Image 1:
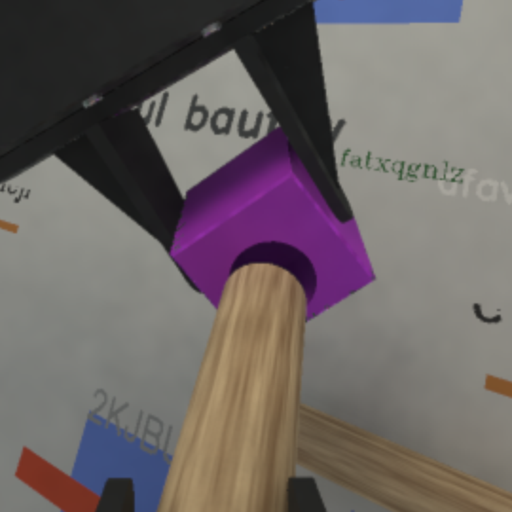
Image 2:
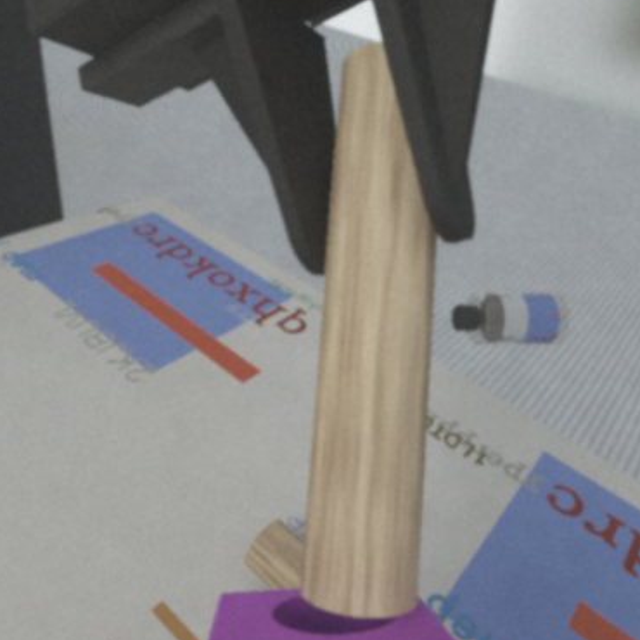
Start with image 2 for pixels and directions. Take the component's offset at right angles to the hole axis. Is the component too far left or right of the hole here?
right

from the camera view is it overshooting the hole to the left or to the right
to the right

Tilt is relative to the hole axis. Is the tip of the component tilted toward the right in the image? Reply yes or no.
no

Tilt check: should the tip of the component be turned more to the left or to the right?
right

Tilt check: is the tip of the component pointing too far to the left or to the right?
left

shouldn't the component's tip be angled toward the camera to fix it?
yes

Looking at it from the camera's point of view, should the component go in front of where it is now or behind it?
front
